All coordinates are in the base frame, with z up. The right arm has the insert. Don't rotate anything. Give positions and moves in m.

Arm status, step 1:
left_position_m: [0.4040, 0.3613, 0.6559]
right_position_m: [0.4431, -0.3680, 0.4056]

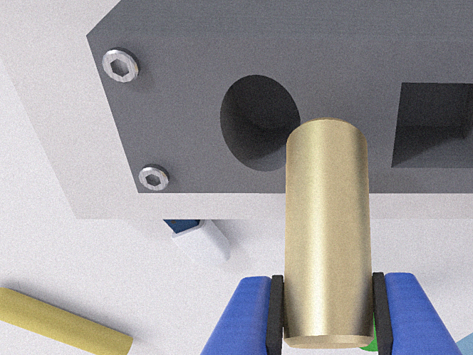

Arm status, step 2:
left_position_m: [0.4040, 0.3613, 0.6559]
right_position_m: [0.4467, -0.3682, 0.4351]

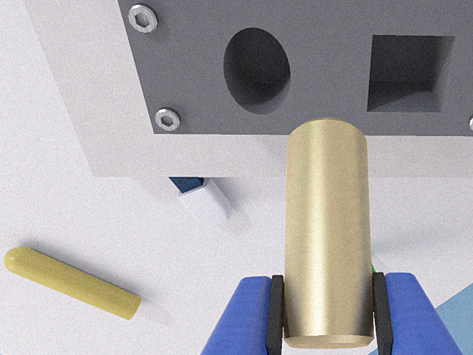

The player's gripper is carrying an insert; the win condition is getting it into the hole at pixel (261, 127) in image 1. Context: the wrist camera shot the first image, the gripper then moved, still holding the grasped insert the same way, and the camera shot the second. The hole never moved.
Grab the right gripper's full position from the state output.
[0.4467, -0.3682, 0.4351]
